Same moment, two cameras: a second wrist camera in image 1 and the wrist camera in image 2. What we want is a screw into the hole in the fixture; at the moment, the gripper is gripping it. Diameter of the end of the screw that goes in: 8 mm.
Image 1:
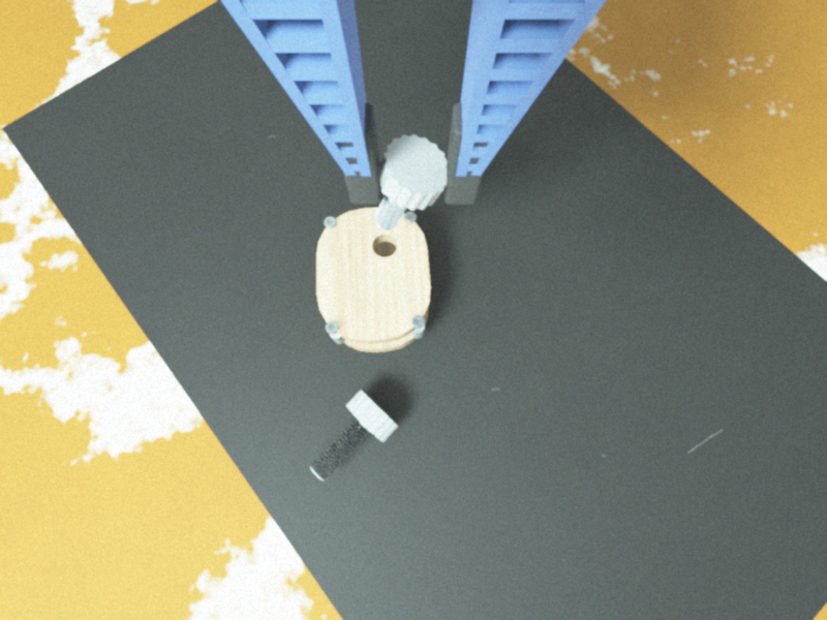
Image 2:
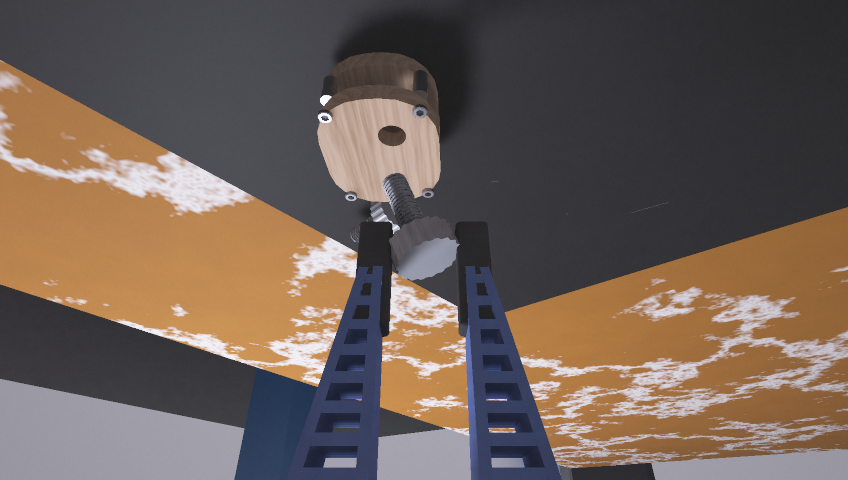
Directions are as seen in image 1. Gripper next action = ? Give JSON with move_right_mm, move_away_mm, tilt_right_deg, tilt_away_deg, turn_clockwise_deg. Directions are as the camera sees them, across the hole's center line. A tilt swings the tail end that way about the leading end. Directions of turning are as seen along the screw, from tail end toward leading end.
{"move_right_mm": -1.3, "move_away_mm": 0.2, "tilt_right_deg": -20, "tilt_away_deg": 0, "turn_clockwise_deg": 0}
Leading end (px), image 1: (384, 220)
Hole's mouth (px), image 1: (384, 245)
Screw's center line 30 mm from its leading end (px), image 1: (416, 167)
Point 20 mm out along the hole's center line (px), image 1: (380, 220)
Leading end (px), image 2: (393, 181)
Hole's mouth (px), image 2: (392, 136)
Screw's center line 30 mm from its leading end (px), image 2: (426, 255)
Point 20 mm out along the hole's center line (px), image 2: (389, 181)
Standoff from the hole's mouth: 20.0 mm
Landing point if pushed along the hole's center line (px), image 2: (395, 136)
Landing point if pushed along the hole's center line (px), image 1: (388, 245)
